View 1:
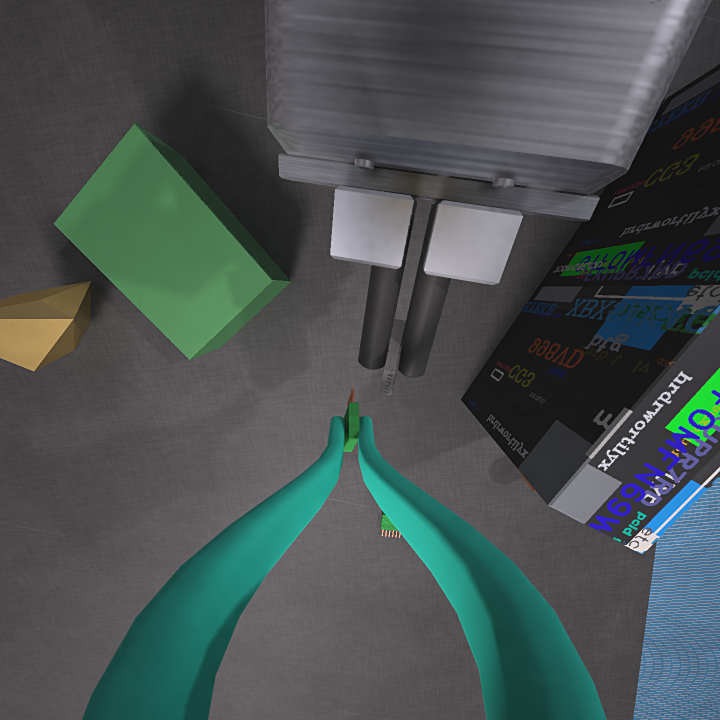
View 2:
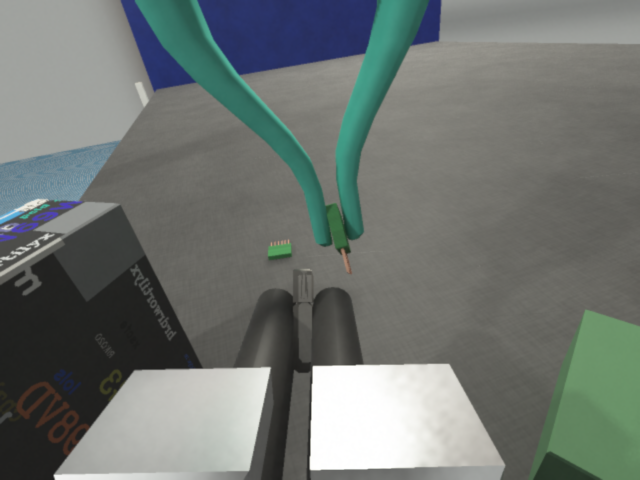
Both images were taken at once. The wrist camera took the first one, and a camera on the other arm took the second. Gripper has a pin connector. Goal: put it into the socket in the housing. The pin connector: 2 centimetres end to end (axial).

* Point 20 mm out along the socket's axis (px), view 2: (303, 199)
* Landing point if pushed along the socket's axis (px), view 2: (349, 275)
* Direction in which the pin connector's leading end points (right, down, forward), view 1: [-0.01, -0.84, 0.54]
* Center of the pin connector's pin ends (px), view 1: (350, 394)
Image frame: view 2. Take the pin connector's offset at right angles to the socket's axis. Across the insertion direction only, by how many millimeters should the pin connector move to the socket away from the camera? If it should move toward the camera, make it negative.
-12.9 mm
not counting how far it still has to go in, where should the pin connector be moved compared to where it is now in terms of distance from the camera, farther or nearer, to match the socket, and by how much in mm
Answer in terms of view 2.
nearer, 12.9 mm
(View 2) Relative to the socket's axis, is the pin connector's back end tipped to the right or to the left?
Left
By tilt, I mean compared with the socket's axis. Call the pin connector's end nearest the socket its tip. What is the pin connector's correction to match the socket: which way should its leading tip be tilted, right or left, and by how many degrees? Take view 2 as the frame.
Left, 13 degrees
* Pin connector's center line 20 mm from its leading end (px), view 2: (333, 210)
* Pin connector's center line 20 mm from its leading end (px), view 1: (350, 445)
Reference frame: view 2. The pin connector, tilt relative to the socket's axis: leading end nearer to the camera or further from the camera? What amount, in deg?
0°
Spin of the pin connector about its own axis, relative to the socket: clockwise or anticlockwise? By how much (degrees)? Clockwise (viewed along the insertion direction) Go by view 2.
Clockwise, 9°
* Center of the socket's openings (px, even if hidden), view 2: (304, 272)
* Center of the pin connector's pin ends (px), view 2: (349, 273)
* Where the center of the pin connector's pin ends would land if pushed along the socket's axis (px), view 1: (351, 392)
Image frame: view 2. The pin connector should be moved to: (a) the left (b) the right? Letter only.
a
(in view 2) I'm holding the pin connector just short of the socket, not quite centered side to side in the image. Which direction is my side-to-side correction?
Leftward.
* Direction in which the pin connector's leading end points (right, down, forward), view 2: [0.24, 0.96, -0.17]
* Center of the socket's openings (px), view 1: (387, 384)
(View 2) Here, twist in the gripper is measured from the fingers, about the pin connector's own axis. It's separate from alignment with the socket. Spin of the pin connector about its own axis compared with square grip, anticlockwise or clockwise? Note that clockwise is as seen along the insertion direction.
Clockwise
